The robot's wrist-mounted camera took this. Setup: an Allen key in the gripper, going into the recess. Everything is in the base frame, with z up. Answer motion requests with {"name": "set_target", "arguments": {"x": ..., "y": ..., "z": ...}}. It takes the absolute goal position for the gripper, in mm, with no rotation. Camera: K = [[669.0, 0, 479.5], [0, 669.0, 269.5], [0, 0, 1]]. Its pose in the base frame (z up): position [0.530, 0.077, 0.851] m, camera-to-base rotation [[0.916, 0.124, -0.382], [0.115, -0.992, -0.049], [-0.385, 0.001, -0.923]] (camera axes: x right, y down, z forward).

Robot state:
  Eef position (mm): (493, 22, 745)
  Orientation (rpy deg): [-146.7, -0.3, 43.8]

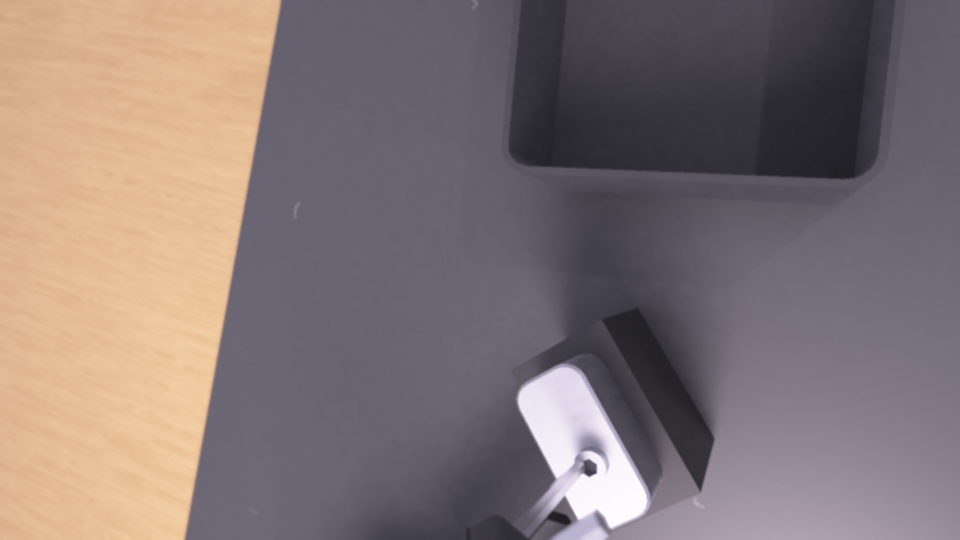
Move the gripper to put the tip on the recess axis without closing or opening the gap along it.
{"name": "set_target", "arguments": {"x": 495, "y": 22, "z": 745}}

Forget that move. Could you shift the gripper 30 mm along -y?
{"name": "set_target", "arguments": {"x": 493, "y": -8, "z": 745}}
